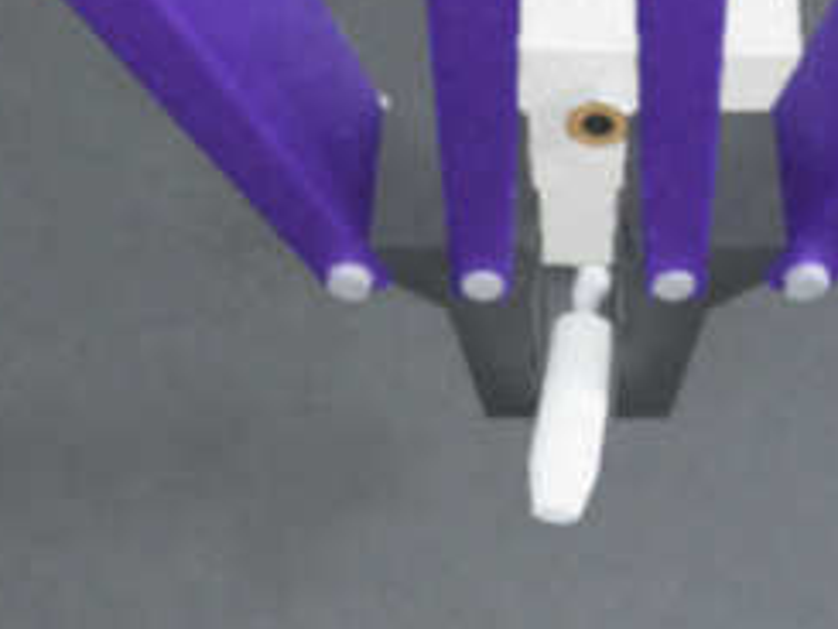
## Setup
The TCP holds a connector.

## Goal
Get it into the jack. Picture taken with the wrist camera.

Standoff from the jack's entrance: 27.0 mm
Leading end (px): (593, 271)
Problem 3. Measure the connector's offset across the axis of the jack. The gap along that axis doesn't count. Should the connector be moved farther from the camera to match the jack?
No
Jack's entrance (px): (597, 125)
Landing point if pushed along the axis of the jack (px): (598, 139)
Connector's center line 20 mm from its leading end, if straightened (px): (590, 383)
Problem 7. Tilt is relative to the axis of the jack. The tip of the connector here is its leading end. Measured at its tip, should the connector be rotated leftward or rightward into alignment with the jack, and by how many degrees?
Leftward, 6.0°
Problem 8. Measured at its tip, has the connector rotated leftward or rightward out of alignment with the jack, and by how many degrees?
Rightward, 6.0°
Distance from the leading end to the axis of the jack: 3.4 mm
